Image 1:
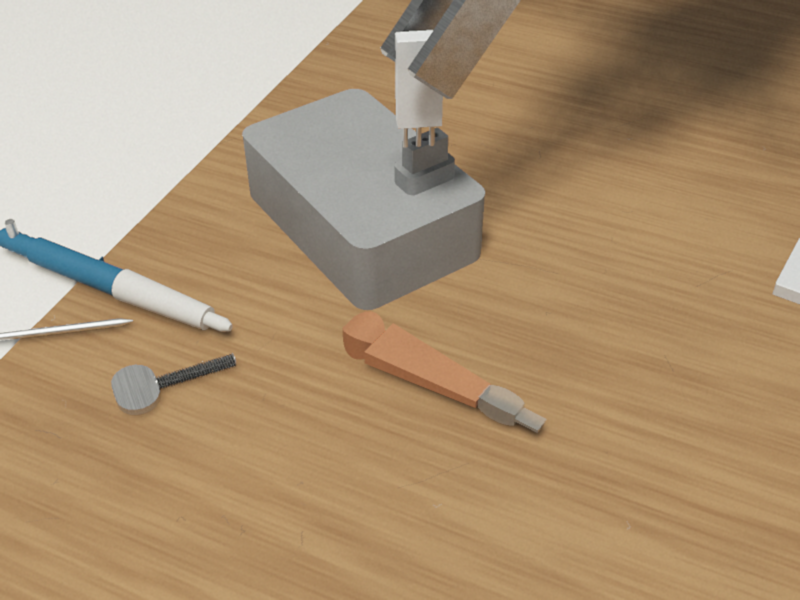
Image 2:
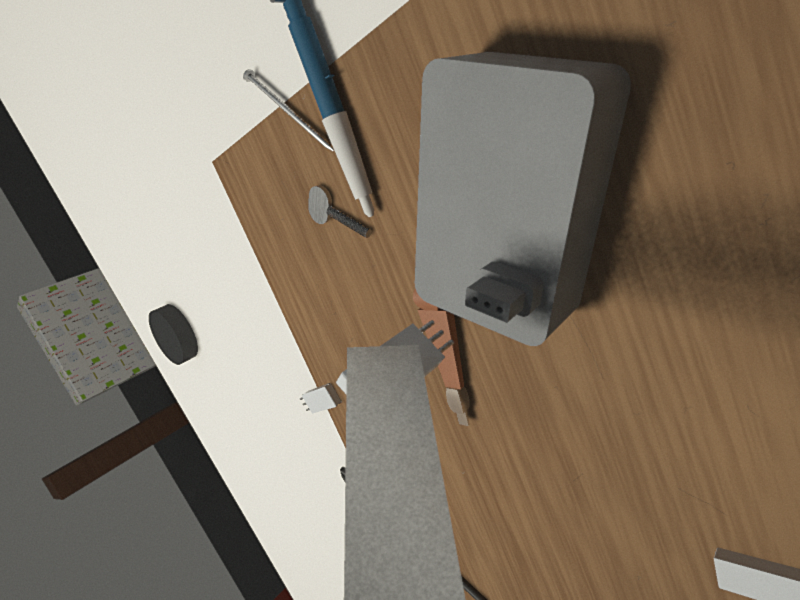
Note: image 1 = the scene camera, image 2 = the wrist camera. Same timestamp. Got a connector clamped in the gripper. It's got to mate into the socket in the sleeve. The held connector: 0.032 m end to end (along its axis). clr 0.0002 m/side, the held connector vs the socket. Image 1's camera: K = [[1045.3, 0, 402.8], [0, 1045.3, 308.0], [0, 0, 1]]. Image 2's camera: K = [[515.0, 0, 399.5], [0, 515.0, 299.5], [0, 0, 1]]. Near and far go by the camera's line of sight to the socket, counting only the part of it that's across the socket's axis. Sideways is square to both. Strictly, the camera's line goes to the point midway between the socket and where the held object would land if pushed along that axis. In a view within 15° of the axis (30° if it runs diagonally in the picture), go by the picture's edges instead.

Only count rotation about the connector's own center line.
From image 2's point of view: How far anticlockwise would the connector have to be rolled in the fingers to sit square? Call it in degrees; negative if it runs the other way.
28
